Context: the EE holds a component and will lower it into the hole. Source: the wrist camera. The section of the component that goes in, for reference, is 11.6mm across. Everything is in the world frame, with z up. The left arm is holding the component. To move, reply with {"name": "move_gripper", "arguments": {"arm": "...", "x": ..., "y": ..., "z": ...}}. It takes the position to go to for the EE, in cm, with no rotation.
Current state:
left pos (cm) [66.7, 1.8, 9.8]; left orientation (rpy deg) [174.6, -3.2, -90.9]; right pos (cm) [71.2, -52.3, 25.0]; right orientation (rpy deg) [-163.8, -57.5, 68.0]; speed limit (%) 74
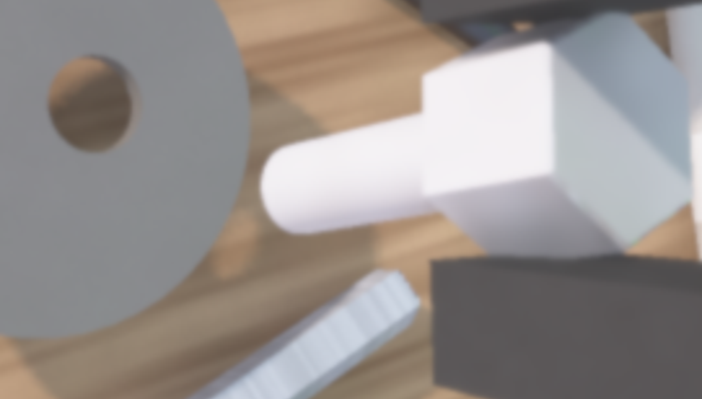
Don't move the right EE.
{"name": "move_gripper", "arguments": {"arm": "right", "x": 71.2, "y": -52.3, "z": 25.0}}
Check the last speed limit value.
74%
